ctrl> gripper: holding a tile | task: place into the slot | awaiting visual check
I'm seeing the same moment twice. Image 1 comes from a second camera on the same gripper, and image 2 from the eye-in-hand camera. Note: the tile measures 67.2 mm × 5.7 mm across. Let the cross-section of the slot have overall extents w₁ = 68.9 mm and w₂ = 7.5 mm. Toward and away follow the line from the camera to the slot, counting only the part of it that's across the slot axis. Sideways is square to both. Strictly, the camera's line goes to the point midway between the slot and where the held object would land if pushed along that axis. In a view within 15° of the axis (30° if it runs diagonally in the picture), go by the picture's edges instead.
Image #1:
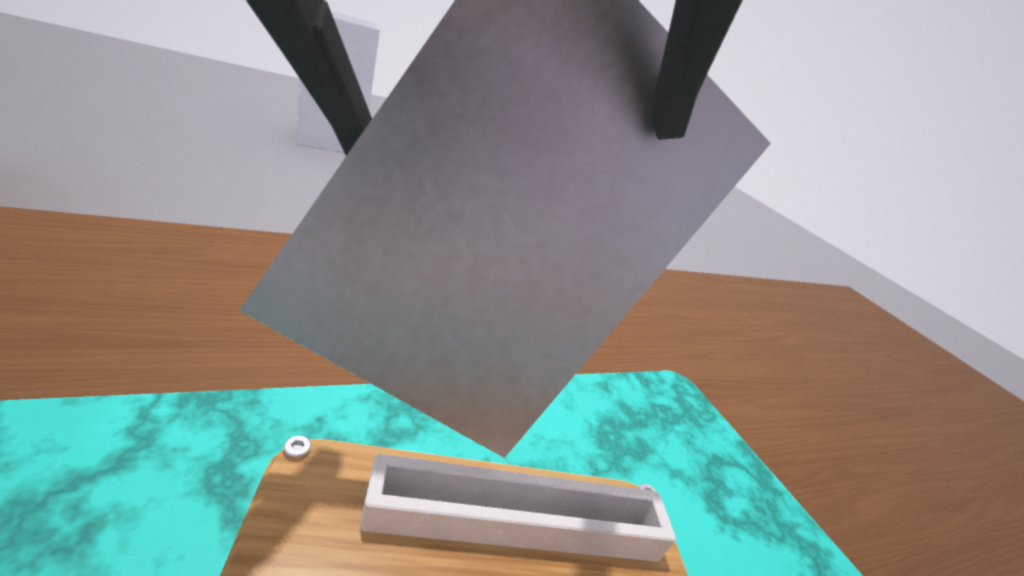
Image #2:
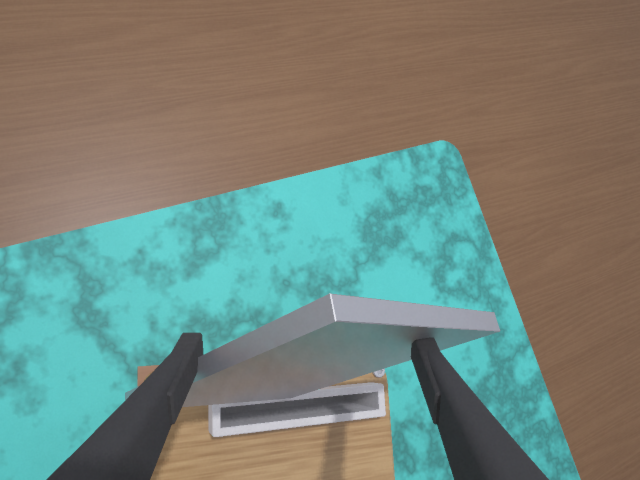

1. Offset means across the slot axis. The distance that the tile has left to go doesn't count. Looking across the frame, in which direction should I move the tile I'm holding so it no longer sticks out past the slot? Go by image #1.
To the right.

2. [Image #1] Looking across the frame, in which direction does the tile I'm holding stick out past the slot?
To the left.

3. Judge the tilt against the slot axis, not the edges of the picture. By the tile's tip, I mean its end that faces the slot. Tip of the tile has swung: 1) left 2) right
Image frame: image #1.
1

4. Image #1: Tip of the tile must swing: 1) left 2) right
2

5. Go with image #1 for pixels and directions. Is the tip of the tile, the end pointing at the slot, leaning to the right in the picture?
No

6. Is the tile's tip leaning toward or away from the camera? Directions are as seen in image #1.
It's leaning toward the camera.

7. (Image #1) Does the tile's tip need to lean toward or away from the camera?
It needs to lean away from the camera.

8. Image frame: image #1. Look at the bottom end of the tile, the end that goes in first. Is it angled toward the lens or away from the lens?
toward
